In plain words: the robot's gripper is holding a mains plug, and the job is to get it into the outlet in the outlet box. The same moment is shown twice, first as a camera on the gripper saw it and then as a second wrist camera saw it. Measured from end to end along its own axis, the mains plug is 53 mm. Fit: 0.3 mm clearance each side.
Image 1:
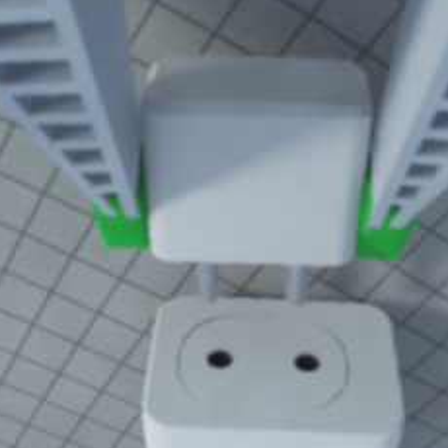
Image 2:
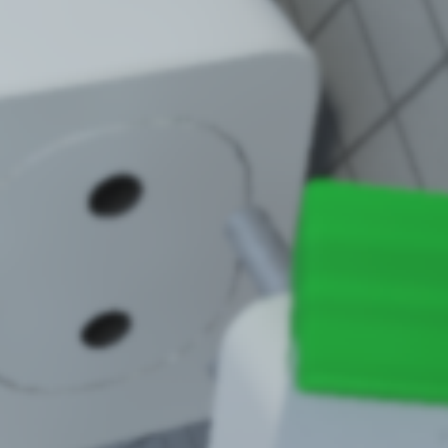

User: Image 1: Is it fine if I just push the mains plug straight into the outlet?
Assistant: Not yet. Shift the mains plug 3.2 mm right and 8.8 mm toward the camera. Then slide it straight in.
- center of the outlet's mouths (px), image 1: [263, 360]
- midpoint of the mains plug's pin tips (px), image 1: [252, 299]
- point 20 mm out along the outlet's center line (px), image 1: [267, 290]
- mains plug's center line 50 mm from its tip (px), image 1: [256, 94]
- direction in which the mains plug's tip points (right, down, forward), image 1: [-0.04, 0.63, 0.77]
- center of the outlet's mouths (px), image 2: [110, 265]
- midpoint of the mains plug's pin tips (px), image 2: [234, 292]
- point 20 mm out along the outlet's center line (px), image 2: [189, 410]
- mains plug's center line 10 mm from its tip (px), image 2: [276, 363]
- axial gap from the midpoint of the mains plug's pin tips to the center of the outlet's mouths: 9.7 mm
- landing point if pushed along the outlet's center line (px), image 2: [194, 227]
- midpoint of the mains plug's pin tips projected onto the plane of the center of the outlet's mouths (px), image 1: [250, 332]
